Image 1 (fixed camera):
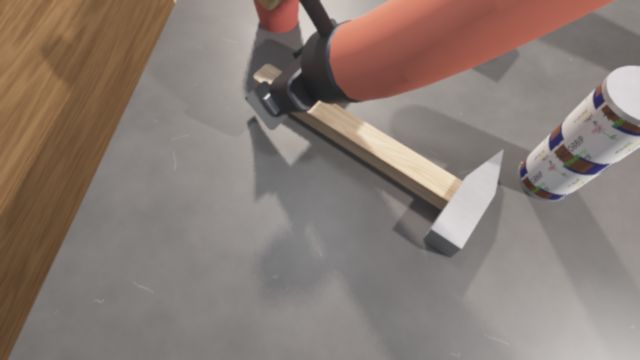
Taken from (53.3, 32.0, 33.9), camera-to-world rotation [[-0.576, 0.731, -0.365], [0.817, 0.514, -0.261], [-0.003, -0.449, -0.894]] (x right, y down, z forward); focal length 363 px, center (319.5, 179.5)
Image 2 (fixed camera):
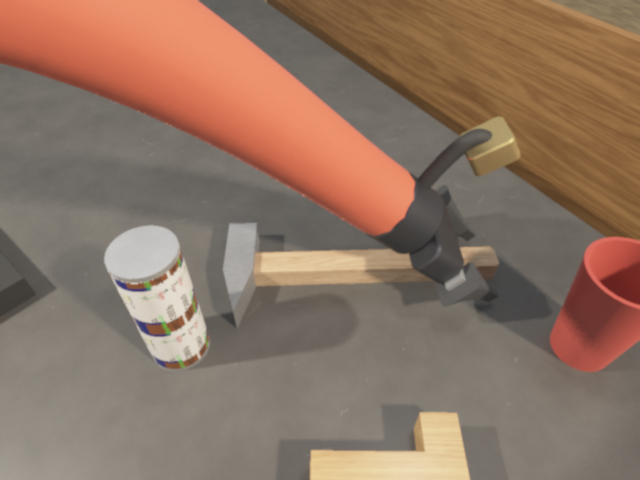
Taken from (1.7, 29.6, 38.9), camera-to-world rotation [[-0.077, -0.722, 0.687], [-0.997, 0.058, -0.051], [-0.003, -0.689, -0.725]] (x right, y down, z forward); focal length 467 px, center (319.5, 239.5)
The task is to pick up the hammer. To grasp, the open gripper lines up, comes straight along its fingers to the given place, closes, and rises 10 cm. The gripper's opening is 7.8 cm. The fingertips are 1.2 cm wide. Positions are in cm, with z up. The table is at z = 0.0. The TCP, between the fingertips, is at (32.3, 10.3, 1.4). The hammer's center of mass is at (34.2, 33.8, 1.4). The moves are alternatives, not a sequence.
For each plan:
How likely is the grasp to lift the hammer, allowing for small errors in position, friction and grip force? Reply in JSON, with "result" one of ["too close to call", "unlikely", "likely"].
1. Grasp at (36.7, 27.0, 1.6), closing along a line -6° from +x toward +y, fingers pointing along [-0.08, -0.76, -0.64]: {"result": "unlikely"}
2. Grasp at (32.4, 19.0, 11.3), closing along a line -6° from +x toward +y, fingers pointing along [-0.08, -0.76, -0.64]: {"result": "unlikely"}
